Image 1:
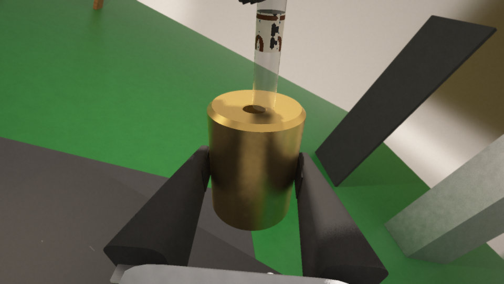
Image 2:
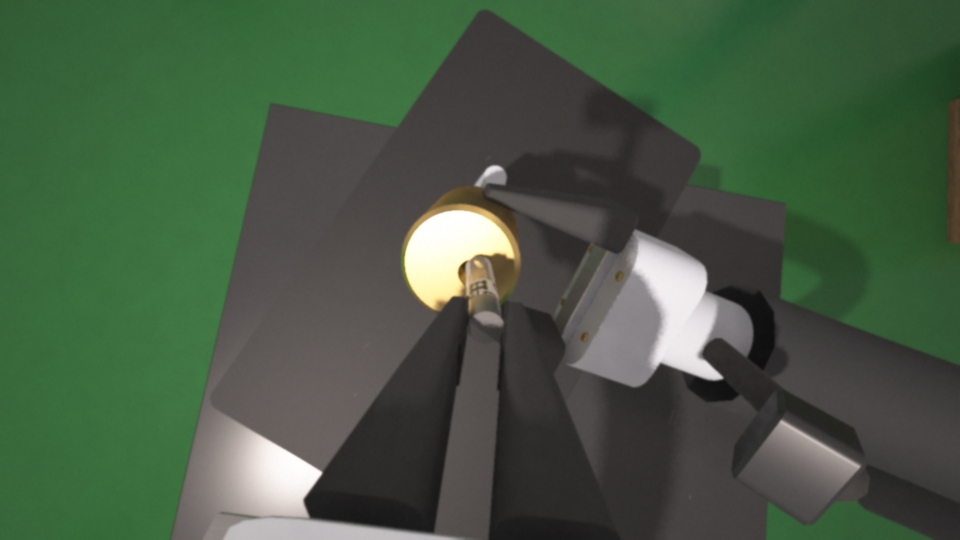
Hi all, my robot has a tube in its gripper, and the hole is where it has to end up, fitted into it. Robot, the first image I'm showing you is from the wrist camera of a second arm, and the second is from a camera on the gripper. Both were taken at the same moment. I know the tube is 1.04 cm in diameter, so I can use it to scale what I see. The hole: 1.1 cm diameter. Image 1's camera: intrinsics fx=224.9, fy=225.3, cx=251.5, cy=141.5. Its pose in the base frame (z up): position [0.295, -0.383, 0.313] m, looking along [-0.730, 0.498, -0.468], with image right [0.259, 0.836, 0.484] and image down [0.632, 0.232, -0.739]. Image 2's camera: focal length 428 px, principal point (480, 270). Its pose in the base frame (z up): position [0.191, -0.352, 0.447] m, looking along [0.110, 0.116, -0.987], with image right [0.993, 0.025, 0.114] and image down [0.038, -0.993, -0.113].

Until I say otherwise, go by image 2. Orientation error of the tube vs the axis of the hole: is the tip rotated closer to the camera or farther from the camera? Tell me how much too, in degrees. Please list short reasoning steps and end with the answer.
Tip at (478, 267)
50 mm back along its center line: (485, 326)
If it were straight, that would be at (467, 319)
The difference has a component of 2.9 px farther from the camera
At about 3.18 px/mm, that's 2.9 / 3.18 = 0.9 mm
Its tail end leans asin(0.9 / 50) = 1° that way, so its tip points closer to the camera
Answer: 1° closer

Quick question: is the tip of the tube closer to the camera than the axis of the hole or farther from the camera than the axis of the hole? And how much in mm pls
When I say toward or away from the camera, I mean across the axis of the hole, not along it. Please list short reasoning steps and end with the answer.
Image 2: tip at (478, 267), hole at (471, 273)
Image 1: tip at (263, 106), hole at (254, 108)
Let g be the gap along the axis, d the offset away from image 2's camera, and s the offset to the right in image 2
s ≈ 2.1 mm
In image 2 it looks -3.0 mm out along the axis: 0.32 g + 0.95 d - 0.02 s = -3.0
In image 1 it looks 1.1 mm out along the axis: 0.92 g - 0.06 d - 0.38 s = 1.1
Solving: g = 1.8 mm, d = -3.7 mm
Answer: 3.7 mm closer

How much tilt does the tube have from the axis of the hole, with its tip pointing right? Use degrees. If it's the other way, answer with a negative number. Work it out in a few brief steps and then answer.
Tip at (478, 267)
50 mm back along its center line: (485, 326)
If it were straight, that would be at (467, 319)
The difference has a component of 19.7 px right
At about 3.48 px/mm, that's 19.7 / 3.48 = 5.7 mm
Its tail end leans asin(5.7 / 50) = 7° that way, so its tip points left
Answer: -7

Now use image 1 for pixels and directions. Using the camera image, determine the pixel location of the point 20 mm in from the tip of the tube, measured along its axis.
(266, 62)

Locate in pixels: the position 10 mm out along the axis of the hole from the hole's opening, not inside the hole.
(255, 87)

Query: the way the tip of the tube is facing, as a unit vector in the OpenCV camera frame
[-0.04, 0.79, 0.61]

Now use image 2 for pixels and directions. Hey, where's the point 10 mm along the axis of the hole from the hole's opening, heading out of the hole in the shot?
(469, 281)

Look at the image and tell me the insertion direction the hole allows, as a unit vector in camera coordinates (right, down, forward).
[0.06, -0.30, 0.95]

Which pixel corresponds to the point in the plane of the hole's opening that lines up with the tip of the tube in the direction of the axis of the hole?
(478, 265)

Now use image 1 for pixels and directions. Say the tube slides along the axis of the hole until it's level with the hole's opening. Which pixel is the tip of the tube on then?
(262, 110)
